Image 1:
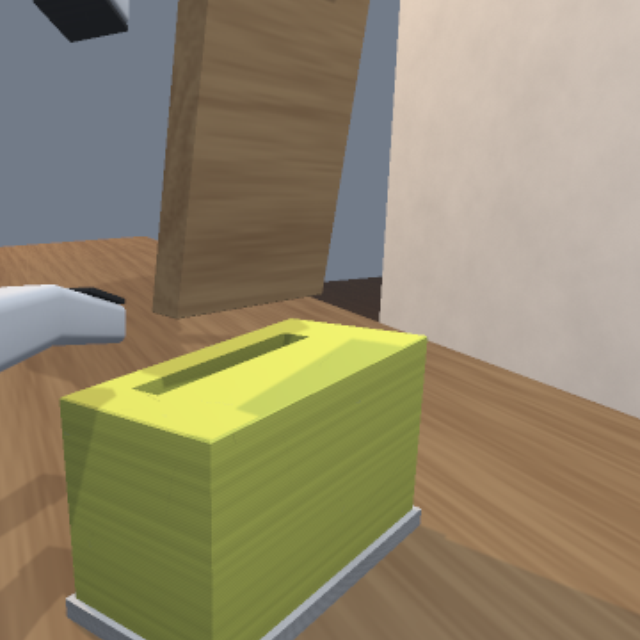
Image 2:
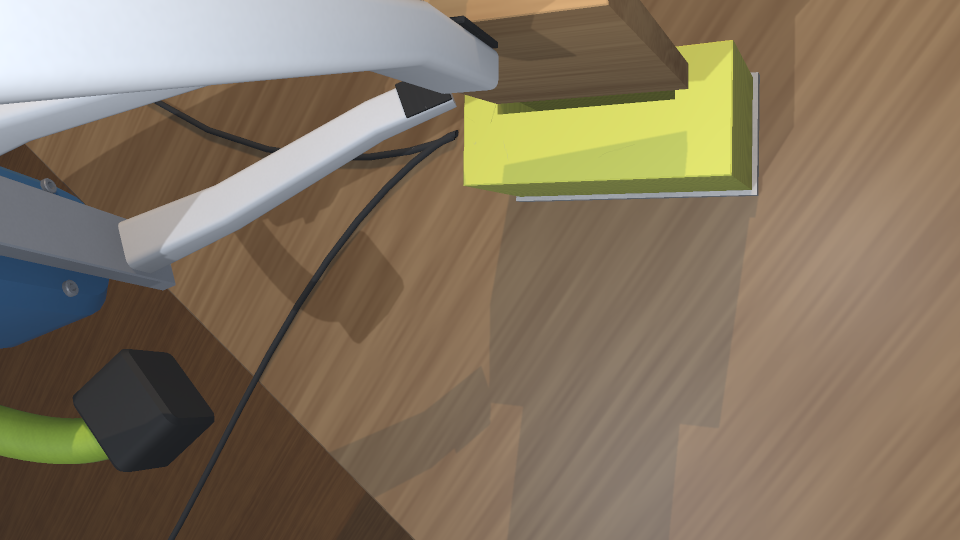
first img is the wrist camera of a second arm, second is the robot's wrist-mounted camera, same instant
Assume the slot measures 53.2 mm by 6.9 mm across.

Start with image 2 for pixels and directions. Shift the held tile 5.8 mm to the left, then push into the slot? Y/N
No. Tilt the held tile's back end 4° to the left and 5° toward the top of the picture, pivoting on its tip. Then make that move, and push it straight in.
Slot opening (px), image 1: [229, 359]
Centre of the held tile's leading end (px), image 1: [246, 302]
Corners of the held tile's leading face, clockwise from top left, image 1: [151, 312], [298, 289], [321, 294], [177, 319]
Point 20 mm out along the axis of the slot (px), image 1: [229, 265]
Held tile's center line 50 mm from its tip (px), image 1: [279, 42]
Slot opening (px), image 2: [581, 95]
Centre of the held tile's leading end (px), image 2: [587, 85]
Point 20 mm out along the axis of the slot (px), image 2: [556, 79]
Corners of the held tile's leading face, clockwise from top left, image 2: [496, 81], [688, 63], [688, 89], [497, 104]
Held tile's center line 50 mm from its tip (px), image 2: [527, 53]
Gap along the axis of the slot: 11.3 mm
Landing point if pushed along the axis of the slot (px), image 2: [600, 93]
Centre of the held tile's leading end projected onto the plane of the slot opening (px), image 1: [245, 354]
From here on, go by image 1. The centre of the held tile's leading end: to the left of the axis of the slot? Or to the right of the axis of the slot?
Right
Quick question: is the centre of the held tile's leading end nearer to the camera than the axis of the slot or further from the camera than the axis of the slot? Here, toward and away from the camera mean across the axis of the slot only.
Further
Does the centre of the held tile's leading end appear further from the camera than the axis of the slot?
Yes
